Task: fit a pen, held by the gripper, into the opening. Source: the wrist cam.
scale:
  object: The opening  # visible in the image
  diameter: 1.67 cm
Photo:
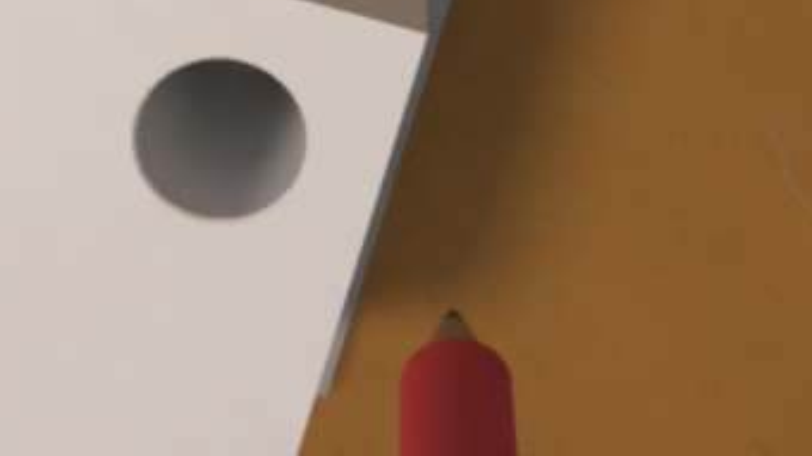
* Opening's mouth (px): (220, 140)
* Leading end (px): (452, 314)
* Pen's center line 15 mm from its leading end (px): (456, 418)
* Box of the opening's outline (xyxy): [135, 60, 306, 219]
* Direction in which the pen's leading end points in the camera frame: [0.04, -0.32, 0.95]
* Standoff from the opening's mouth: 37 mm
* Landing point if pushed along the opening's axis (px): (441, 134)

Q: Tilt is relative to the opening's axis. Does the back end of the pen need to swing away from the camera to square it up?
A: No

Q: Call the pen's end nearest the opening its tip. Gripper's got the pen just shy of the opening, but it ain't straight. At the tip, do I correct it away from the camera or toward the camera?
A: Away

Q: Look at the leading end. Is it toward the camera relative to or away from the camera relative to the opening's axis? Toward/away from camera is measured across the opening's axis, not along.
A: Toward

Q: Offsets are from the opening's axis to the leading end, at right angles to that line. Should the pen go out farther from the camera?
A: Yes
